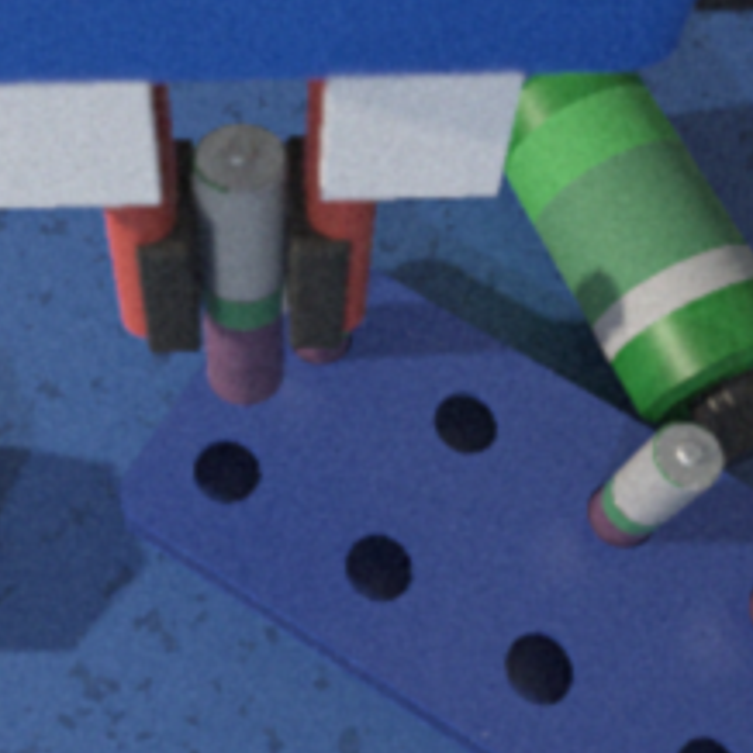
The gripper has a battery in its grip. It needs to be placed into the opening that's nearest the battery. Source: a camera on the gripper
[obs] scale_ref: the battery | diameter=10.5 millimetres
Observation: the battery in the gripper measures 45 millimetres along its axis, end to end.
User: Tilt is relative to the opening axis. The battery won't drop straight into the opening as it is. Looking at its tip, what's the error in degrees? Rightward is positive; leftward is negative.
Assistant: +3°
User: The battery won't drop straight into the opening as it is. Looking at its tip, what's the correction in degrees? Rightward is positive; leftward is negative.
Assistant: -3°
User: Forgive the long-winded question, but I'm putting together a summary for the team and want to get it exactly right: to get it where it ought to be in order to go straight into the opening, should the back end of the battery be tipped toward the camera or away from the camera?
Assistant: Toward
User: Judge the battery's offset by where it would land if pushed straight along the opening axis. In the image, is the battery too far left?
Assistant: No
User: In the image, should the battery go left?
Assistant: Yes
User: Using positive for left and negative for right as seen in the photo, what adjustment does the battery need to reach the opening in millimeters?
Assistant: +2 mm
